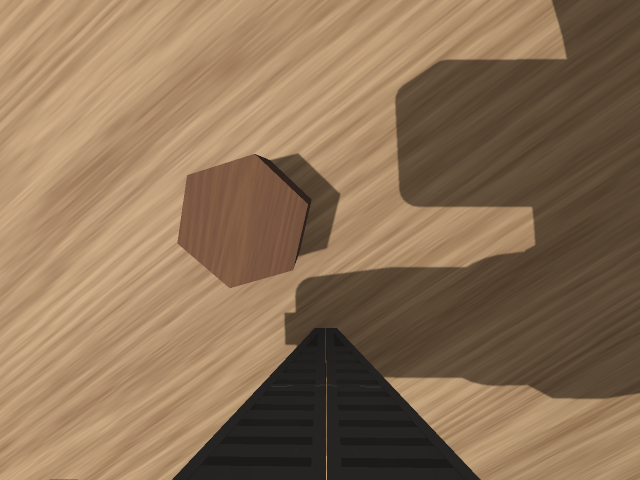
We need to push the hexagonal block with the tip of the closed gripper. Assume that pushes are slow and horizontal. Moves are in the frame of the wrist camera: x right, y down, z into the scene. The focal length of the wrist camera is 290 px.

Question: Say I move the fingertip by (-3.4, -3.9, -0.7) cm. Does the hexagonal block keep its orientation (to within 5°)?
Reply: No.

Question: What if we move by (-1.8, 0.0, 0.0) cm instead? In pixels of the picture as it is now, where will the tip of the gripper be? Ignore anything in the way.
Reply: (280, 342)
